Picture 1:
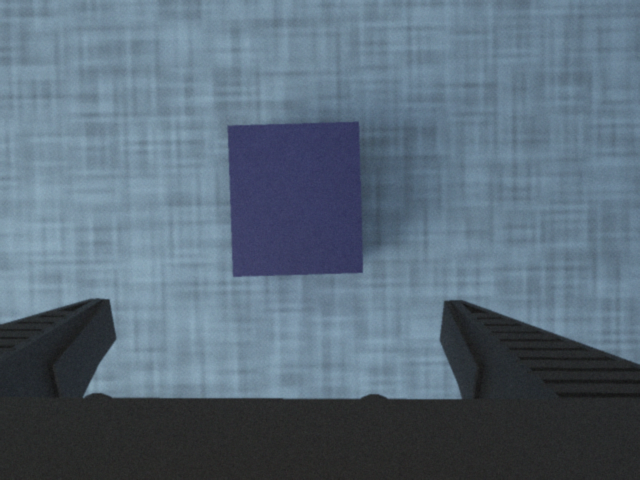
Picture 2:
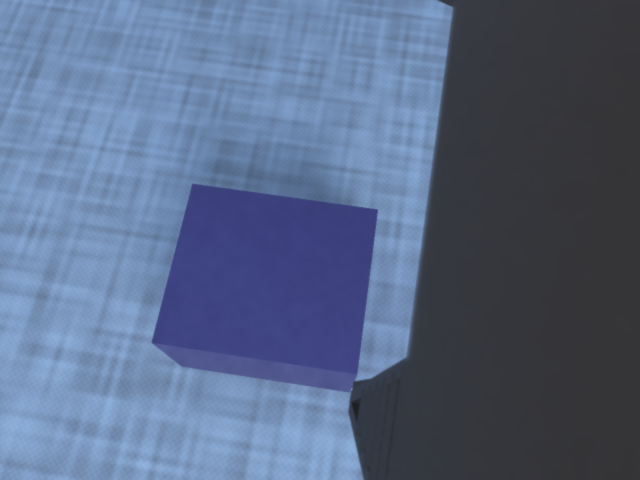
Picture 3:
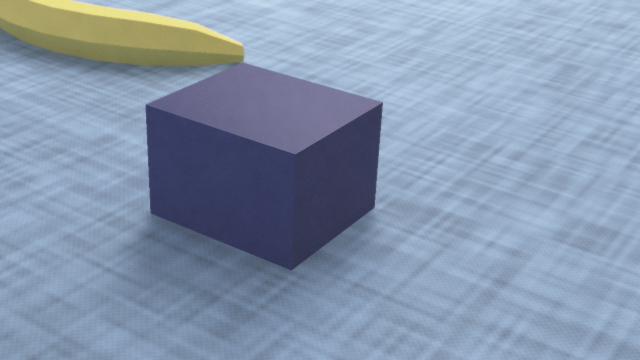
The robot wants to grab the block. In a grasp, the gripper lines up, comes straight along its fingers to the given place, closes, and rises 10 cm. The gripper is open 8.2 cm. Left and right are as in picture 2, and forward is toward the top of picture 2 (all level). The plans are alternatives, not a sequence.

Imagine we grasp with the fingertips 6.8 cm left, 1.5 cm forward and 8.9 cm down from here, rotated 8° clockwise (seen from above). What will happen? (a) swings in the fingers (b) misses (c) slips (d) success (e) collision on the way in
d

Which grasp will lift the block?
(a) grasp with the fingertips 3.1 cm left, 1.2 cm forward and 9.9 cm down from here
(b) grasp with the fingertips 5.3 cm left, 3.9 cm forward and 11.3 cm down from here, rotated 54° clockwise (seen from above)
(a)

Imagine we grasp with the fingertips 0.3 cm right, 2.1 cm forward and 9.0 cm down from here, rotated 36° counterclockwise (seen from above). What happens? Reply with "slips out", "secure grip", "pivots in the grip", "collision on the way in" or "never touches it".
slips out
